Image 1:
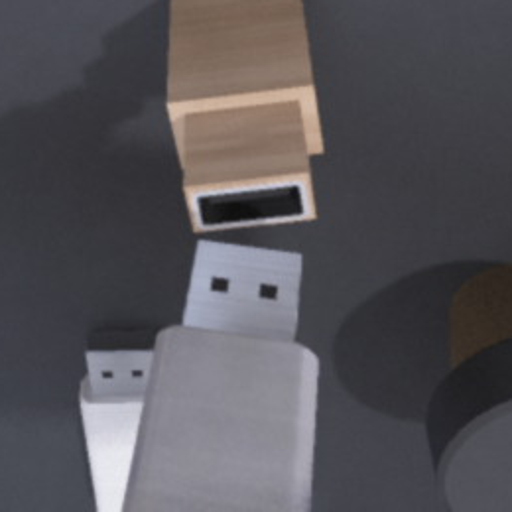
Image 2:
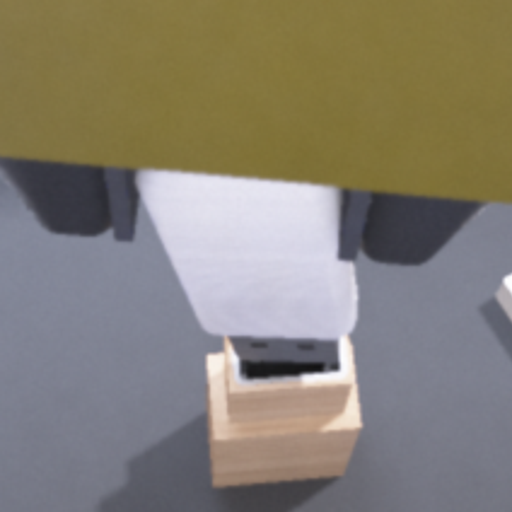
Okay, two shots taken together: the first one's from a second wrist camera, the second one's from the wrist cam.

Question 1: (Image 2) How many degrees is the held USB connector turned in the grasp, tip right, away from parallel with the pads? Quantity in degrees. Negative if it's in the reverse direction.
8
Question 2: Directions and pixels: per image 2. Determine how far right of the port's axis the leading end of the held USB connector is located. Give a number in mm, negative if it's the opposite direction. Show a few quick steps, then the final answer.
Tip at (288, 343), port at (289, 357)
Gap along the axis ≈ 7.1 mm
Pushed straight in, it lands at (285, 363)
Its miss has a component of 2.9 px left
Scale that way ≈ 8.29 px/mm
Offset = 2.9 / 8.29 = 0.3 mm
=> -0.3
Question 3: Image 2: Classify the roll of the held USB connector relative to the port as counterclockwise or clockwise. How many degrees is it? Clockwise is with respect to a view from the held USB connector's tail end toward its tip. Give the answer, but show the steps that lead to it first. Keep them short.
Across its tip, its midline runs from (237, 341) to (340, 345)
Matched to the port, that would run from (237, 350) to (340, 336)
So it's rolled about 10° clockwise
=> Clockwise, 10°
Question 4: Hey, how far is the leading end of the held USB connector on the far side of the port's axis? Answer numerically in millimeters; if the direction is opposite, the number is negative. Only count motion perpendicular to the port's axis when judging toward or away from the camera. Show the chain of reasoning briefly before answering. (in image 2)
Image 2: tip at (288, 343), port at (289, 357)
Image 1: tip at (249, 258), port at (250, 205)
Let g be the gap along the axis, d the offset away from image 2's camera, and s the offset to the right in image 2
s ≈ -0.4 mm
In image 2 it looks 1.6 mm out along the axis: 0.34 g + 0.94 d = 1.6
In image 1 it looks 5.7 mm out along the axis: 0.72 g - 0.68 d + 0.11 s = 5.7
Solving: g = 7.1 mm, d = -0.9 mm
=> -0.9
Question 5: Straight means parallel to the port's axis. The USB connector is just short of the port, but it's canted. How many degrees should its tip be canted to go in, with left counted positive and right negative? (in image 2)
+8°
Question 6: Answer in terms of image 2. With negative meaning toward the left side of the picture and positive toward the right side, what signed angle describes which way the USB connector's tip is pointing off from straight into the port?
+8°
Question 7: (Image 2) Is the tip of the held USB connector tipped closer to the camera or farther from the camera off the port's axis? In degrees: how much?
Farther, 3°
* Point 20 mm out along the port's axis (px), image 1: (258, 355)
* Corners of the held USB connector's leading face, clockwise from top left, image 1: (197, 238), (302, 252), (300, 279), (196, 265)
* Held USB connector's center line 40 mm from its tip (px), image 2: (245, 196)
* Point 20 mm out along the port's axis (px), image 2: (300, 295)
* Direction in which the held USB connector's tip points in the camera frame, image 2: [0.06, 0.39, 0.92]
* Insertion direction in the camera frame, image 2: [-0.09, 0.41, 0.91]
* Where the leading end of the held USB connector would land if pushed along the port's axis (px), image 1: (246, 210)
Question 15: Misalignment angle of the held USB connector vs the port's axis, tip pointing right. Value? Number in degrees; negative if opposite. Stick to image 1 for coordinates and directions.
9
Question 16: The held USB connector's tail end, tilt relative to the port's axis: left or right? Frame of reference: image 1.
Left
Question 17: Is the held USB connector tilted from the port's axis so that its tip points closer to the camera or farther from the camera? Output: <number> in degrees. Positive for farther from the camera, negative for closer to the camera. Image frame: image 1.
-1
